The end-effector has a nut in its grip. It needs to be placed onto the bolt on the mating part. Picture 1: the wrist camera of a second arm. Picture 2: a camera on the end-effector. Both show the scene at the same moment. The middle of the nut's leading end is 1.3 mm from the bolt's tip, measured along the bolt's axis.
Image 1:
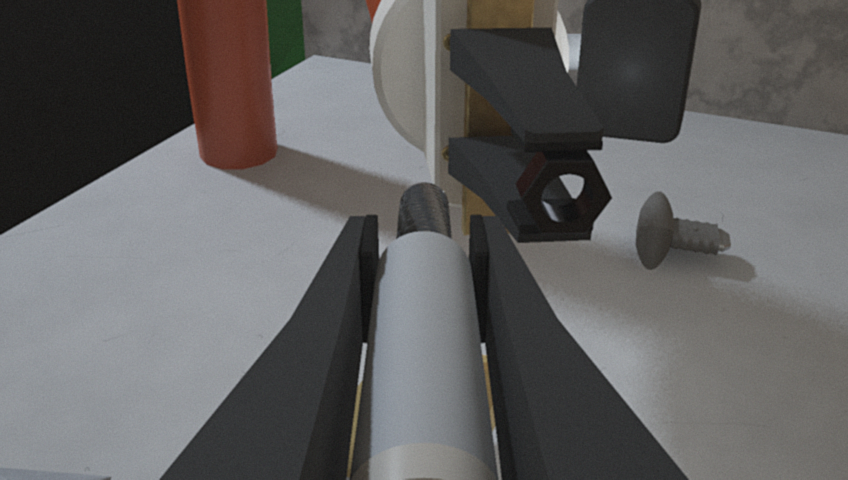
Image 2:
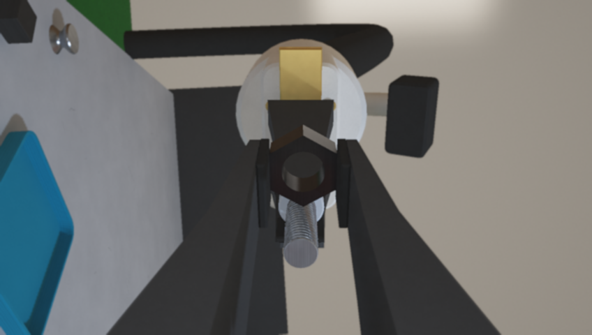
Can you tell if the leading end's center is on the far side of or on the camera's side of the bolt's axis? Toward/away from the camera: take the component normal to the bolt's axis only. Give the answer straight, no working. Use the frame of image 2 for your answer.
Camera's side
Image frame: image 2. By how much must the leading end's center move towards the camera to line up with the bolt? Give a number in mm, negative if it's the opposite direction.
-29
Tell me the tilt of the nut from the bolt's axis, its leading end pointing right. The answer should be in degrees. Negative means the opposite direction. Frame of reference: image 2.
0
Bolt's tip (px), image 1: (424, 204)
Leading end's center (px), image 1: (567, 198)
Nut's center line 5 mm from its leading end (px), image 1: (562, 189)
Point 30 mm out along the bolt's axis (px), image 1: (424, 155)
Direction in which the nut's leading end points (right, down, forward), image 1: [0.01, 0.44, -0.90]
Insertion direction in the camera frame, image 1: [0.00, 0.43, -0.90]
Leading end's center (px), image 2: (303, 159)
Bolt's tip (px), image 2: (300, 254)
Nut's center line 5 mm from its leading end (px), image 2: (303, 166)
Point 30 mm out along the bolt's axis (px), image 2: (300, 326)
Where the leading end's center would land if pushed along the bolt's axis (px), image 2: (303, 157)
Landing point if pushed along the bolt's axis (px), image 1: (568, 201)
